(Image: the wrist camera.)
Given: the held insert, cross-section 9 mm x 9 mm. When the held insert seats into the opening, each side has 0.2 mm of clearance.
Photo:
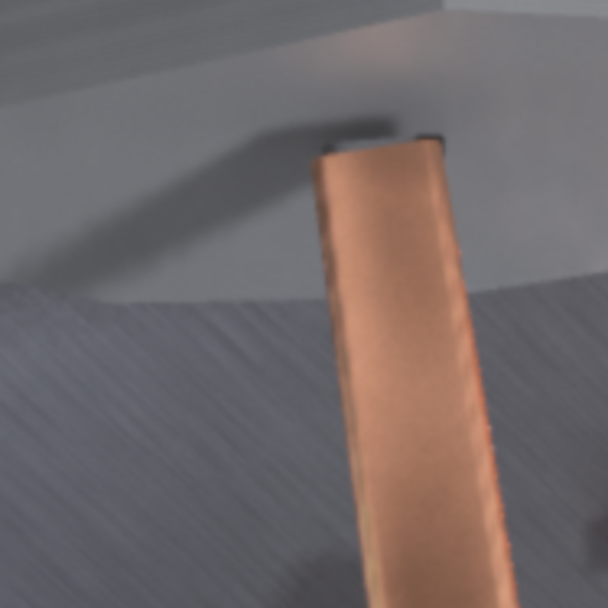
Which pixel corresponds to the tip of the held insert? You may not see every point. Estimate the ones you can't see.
(377, 163)
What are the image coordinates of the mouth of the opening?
(384, 154)
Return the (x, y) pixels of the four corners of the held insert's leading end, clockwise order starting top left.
(308, 158), (440, 137), (441, 168), (318, 188)
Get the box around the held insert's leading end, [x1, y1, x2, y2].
[308, 137, 441, 188]
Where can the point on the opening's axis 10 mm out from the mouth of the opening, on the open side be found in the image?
(394, 287)
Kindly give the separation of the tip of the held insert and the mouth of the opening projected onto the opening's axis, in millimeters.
3.3 mm
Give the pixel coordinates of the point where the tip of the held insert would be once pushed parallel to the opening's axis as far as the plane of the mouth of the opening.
(374, 117)
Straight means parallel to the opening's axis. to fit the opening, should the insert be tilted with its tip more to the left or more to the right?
right
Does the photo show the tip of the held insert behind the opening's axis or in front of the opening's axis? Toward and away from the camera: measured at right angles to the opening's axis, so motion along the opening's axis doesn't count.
in front
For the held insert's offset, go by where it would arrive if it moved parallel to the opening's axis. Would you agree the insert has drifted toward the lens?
Yes
